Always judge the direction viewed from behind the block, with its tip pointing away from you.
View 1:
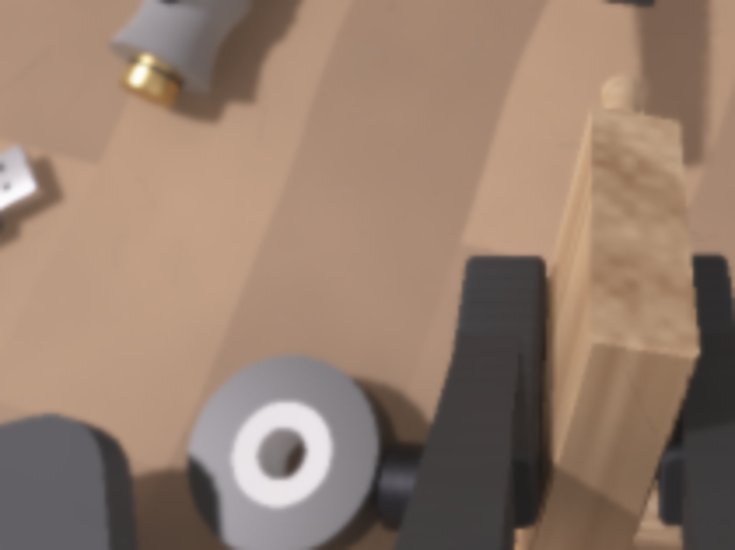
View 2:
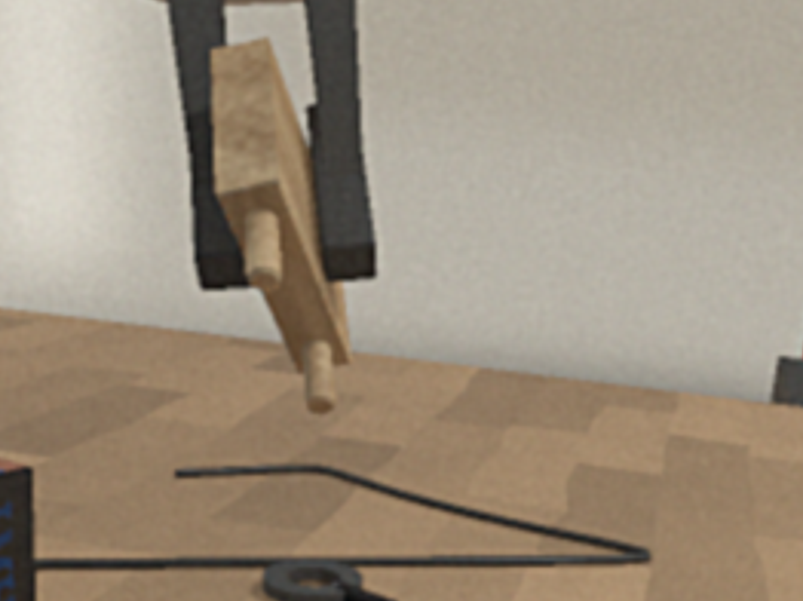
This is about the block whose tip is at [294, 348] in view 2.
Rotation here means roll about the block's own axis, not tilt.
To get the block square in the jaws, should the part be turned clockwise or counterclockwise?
Counterclockwise
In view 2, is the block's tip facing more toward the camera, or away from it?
Toward
